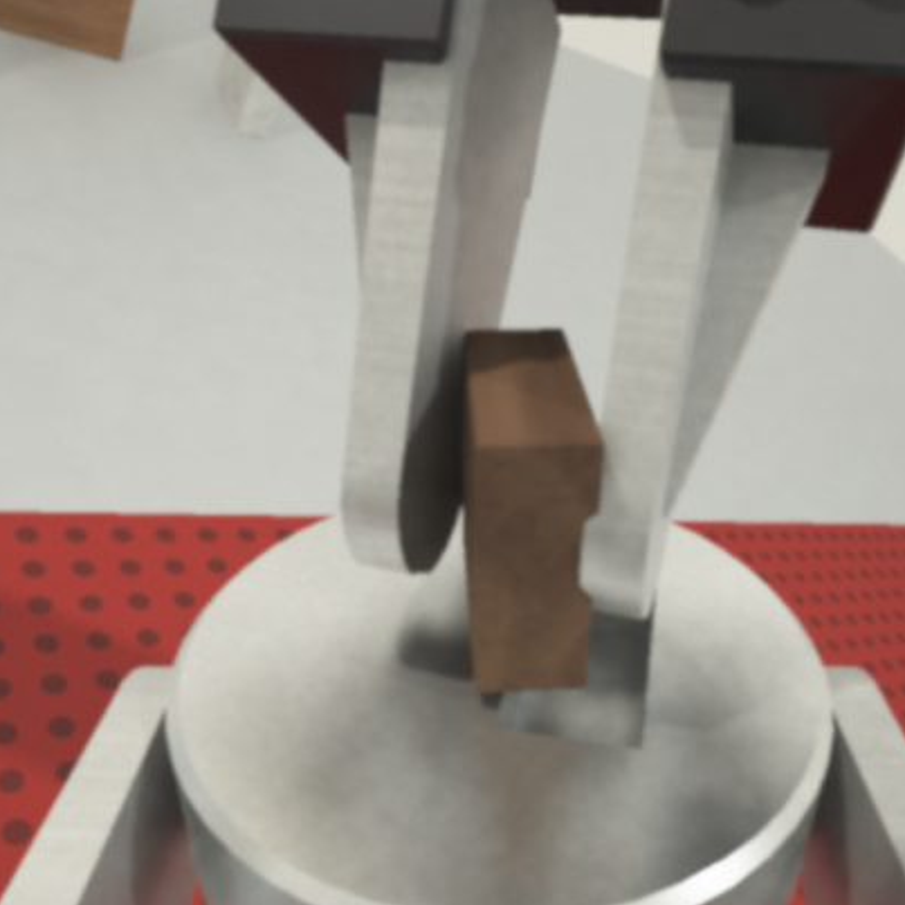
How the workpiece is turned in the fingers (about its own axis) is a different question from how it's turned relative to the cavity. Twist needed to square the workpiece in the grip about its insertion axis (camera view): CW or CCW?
CW
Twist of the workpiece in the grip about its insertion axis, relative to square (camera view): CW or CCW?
CCW
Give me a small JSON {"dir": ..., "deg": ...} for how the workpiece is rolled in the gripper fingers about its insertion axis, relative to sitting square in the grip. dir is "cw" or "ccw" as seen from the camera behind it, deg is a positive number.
{"dir": "ccw", "deg": 21}
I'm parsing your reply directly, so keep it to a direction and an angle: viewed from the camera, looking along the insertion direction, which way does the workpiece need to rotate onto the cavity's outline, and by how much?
clockwise 15°
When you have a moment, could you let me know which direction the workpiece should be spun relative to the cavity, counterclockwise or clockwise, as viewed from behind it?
Clockwise
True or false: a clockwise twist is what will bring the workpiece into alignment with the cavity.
True
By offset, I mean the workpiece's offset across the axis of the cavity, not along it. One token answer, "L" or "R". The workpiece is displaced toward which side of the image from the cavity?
L
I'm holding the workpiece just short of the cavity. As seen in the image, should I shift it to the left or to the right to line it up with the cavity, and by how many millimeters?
To the right, 5.8 mm
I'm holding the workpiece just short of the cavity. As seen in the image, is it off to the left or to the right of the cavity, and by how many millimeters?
To the left, 5.8 mm
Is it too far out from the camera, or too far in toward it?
Too far out from the camera, 2.2 mm.
